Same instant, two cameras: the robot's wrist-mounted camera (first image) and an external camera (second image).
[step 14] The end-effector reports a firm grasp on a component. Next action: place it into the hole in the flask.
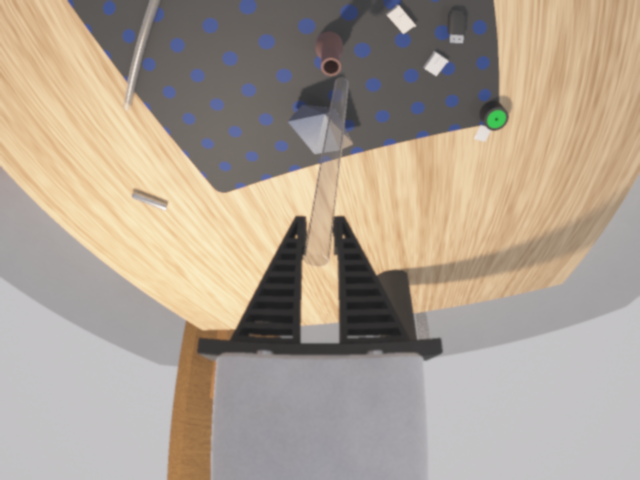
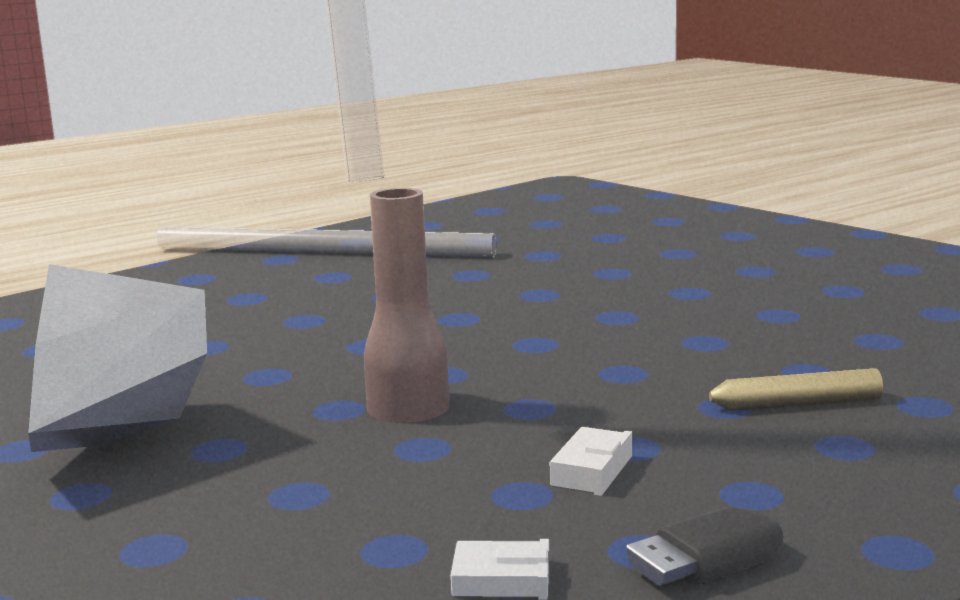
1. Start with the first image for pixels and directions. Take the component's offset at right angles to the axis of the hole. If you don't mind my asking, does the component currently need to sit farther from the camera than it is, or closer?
closer

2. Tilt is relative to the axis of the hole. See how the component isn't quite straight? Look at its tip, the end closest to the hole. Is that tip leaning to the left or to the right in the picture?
Right

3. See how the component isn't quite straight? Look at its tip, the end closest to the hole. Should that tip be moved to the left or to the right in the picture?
Left

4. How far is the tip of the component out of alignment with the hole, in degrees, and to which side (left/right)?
7 degrees, right

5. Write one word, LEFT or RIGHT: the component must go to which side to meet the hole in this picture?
LEFT

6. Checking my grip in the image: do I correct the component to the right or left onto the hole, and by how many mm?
Left, 6.7 mm
